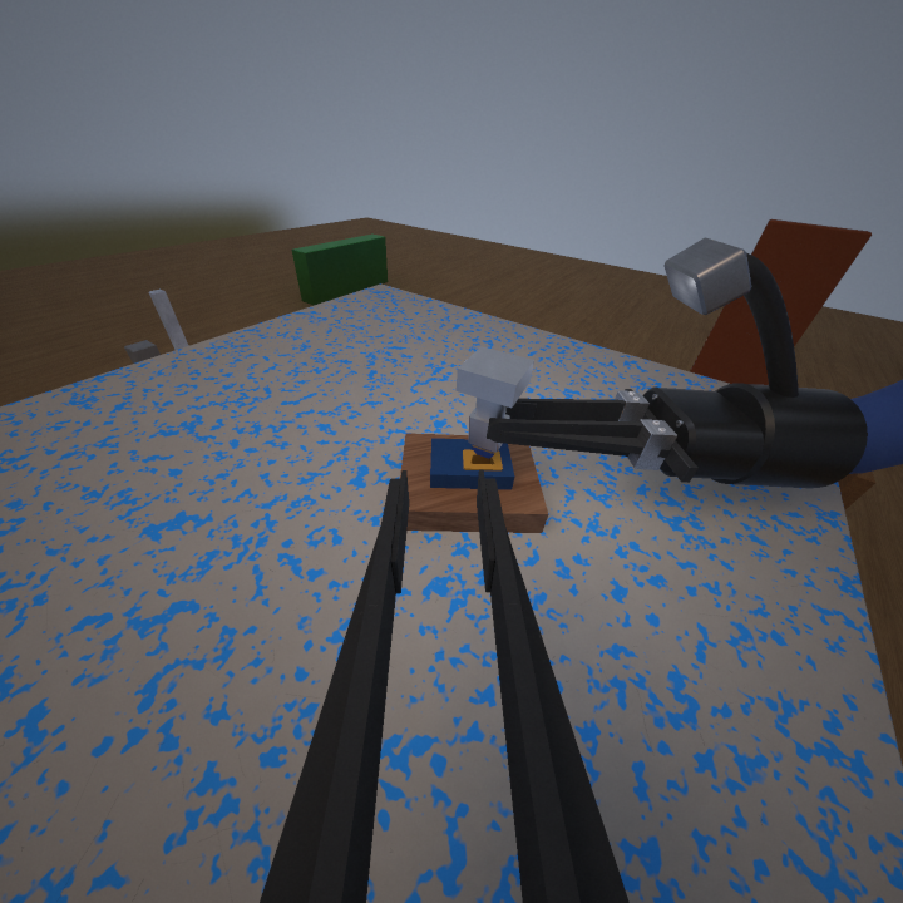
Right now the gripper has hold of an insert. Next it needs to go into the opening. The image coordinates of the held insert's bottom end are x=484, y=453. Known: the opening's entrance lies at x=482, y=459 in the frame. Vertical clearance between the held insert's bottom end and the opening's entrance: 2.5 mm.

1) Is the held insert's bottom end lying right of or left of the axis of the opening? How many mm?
0.7 mm right

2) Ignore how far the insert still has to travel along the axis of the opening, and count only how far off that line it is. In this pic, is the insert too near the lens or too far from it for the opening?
Too far

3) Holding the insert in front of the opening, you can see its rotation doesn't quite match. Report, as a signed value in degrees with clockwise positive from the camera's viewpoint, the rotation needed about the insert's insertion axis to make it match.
-27 degrees

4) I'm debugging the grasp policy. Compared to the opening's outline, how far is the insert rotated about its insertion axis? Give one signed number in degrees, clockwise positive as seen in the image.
27°
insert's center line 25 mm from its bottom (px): x=488, y=426
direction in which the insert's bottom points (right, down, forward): [-0.05, 0.76, 0.65]
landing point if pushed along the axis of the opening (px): x=483, y=456
